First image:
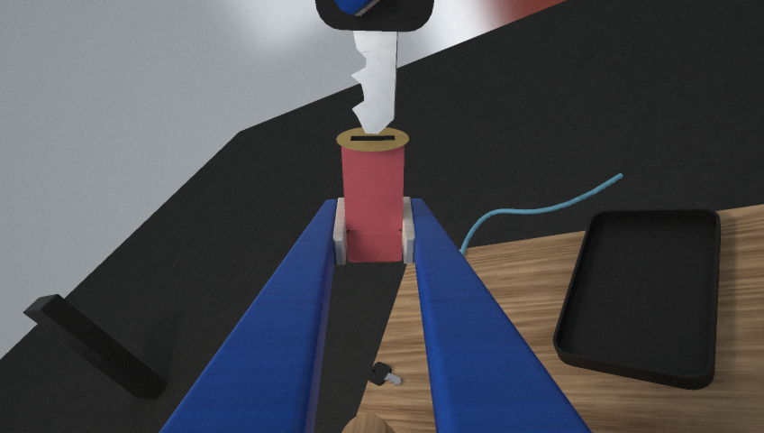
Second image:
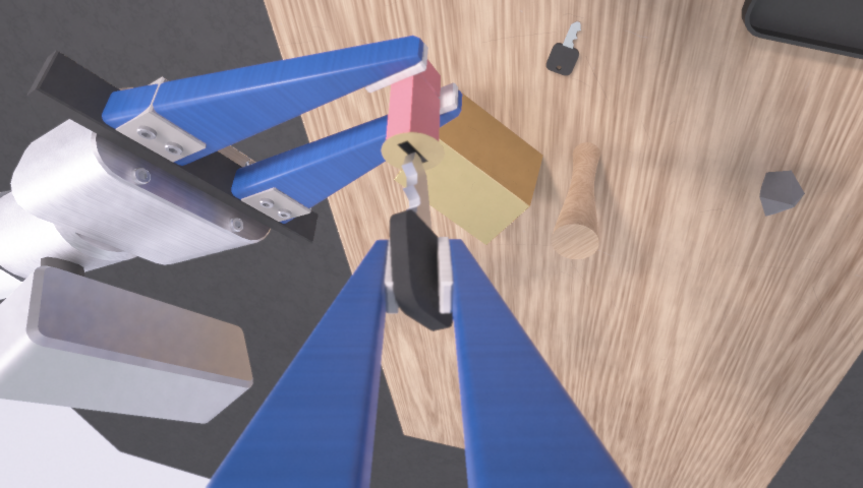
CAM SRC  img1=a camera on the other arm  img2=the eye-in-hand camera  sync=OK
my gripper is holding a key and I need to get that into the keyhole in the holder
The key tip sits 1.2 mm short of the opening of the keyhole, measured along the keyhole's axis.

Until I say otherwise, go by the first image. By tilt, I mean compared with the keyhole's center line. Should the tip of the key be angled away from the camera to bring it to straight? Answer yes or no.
yes
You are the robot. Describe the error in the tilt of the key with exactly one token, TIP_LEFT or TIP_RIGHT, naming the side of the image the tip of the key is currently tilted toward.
TIP_LEFT
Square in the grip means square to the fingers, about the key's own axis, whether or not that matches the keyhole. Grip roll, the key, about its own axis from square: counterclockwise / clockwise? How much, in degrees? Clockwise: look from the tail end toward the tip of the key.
Counterclockwise, 24 degrees
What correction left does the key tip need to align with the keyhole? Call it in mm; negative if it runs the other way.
0
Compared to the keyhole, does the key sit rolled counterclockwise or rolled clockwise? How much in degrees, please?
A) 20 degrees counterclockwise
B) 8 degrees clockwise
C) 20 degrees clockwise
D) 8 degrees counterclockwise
B
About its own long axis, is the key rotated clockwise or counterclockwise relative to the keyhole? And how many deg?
Clockwise, 8 degrees
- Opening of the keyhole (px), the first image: (372, 138)
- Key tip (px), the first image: (372, 132)
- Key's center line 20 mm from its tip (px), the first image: (374, 20)
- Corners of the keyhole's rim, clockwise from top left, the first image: (351, 136), (394, 135), (395, 140), (350, 141)
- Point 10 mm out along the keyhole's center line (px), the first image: (371, 86)
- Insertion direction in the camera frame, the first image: [0.01, 0.87, 0.50]
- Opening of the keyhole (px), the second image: (412, 152)
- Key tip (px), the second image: (413, 157)
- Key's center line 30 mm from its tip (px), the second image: (423, 278)
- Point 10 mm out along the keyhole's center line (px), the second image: (410, 190)
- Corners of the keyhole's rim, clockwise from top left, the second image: (396, 144), (407, 140), (428, 161), (418, 164)
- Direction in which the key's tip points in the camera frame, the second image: [-0.09, -0.88, 0.47]
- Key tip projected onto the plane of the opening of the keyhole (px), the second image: (413, 152)
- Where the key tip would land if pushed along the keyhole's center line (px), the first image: (372, 138)
